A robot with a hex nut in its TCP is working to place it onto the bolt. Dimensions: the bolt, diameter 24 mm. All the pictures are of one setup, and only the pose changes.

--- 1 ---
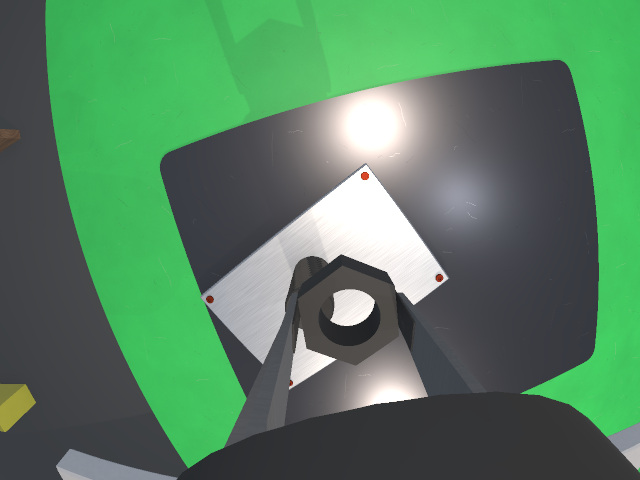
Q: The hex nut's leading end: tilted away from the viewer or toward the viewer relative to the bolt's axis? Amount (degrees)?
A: 2 degrees away
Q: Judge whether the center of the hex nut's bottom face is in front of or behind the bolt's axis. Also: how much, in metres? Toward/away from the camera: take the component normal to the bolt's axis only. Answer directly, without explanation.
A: 0.005 m in front
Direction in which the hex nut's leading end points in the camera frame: [0.02, -0.17, 0.98]

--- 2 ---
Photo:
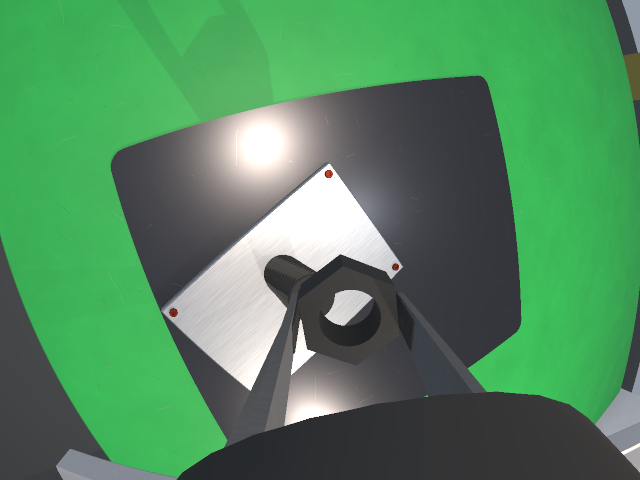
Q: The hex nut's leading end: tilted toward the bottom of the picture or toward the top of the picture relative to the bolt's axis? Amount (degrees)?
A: 3 degrees up
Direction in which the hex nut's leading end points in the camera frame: [0.00, -0.19, 0.98]

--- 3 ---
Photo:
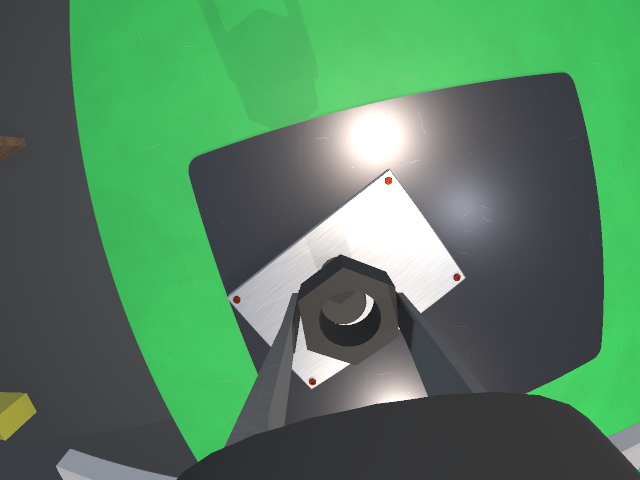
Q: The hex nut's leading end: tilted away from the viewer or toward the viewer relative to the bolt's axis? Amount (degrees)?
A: 3 degrees toward
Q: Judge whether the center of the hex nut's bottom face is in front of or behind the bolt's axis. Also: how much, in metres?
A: 0.006 m in front
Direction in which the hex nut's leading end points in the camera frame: [-0.01, -0.21, 0.98]

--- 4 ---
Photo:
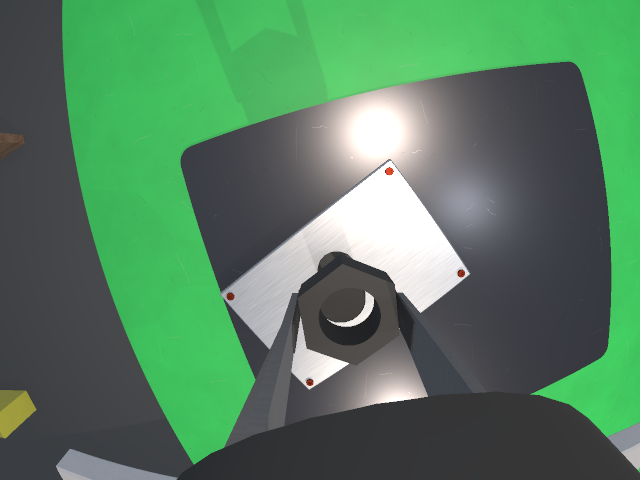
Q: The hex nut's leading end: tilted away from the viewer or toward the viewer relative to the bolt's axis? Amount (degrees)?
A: 2 degrees away
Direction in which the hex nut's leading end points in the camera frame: [0.01, -0.14, 0.99]
